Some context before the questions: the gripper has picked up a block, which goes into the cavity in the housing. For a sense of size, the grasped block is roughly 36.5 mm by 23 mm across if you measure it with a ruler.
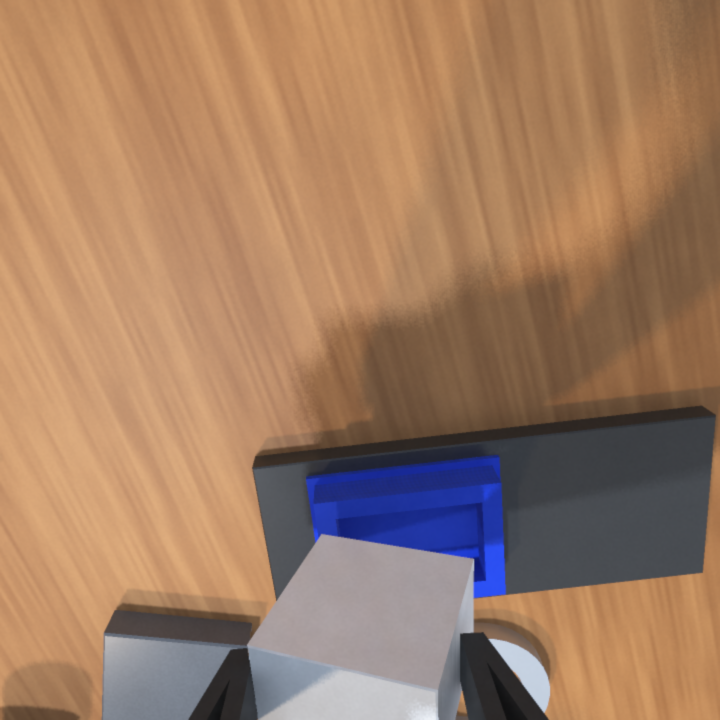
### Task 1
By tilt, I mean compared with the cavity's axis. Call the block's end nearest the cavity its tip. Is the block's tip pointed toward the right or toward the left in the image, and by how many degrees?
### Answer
Toward the right, 21°

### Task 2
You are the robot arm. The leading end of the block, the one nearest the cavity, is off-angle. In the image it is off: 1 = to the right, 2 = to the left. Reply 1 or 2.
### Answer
1

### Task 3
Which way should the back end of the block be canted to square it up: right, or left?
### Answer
It should be canted right.

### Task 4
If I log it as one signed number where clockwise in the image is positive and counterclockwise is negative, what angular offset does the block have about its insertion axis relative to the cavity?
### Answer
3°

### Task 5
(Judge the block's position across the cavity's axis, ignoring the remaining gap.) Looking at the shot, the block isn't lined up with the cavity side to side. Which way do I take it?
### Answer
Right

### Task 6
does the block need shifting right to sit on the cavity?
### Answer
yes

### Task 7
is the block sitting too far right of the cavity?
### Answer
no
